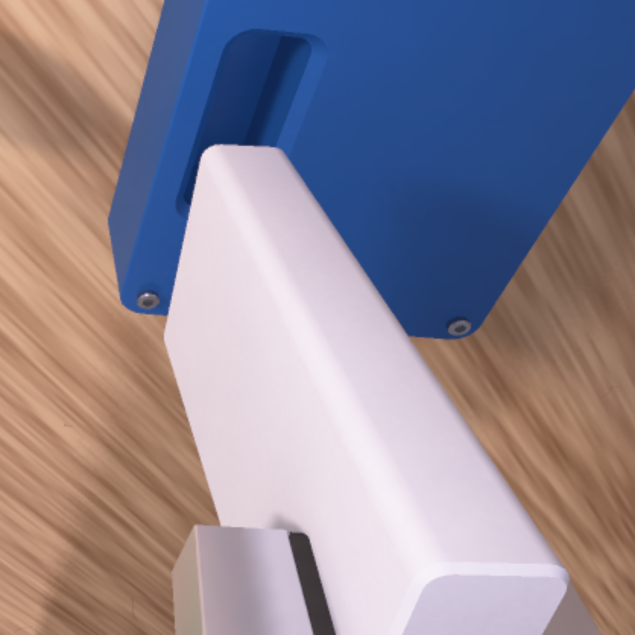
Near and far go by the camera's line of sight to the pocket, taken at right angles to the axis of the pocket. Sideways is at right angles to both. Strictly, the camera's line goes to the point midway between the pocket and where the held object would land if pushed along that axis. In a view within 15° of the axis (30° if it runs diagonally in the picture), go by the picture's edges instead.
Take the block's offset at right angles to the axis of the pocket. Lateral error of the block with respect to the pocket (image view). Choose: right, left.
Left
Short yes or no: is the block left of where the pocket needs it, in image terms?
Yes
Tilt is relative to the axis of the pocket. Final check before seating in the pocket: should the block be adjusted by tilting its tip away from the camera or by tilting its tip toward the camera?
It should be adjusted by tilting its tip 7° toward the camera.
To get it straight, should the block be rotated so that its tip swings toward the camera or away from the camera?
Toward the camera
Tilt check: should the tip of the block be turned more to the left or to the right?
right
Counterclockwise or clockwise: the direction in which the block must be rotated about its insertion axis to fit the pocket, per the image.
clockwise
